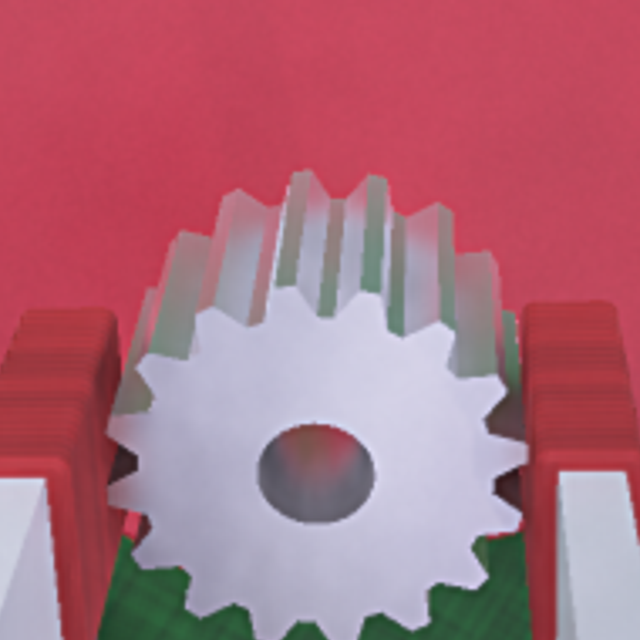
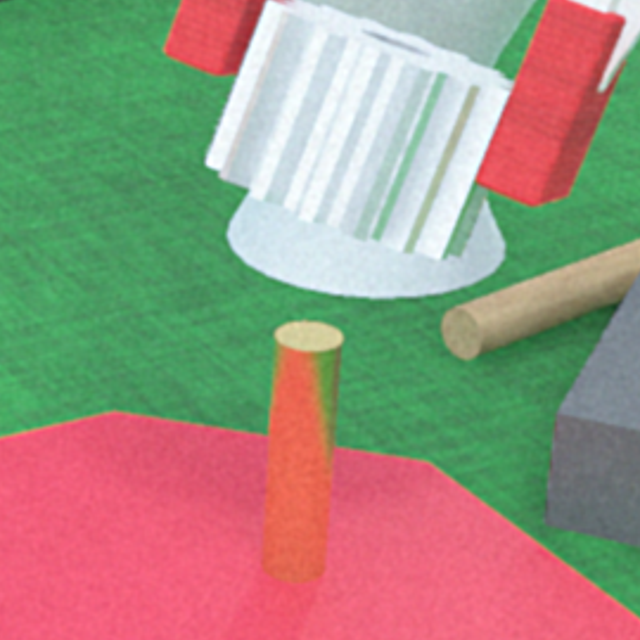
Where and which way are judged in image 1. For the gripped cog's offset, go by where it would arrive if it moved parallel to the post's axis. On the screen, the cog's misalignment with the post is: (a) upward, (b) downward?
(a) upward

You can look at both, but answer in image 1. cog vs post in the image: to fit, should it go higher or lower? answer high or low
low

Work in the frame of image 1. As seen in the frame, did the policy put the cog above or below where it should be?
Above

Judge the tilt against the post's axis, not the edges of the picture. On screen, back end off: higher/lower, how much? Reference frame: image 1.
Lower, 17.8°

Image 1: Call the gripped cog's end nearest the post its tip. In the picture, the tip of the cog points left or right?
right

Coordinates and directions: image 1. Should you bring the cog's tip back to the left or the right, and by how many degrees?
The left, 11.4°

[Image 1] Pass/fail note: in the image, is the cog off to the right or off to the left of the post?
Off to the left
